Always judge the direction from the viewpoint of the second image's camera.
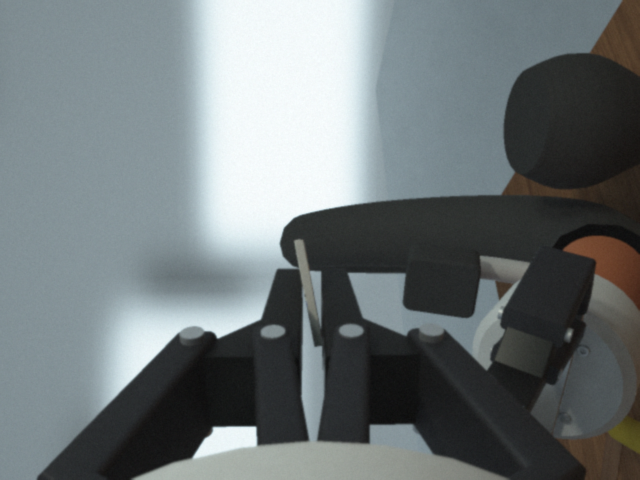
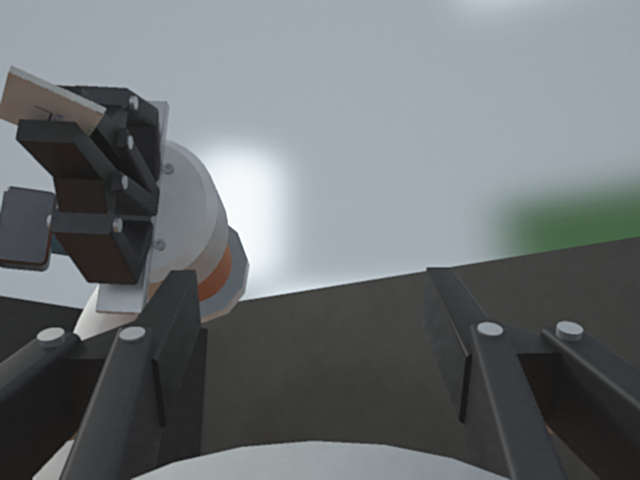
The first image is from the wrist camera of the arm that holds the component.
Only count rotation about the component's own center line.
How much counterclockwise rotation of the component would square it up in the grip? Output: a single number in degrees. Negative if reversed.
+10
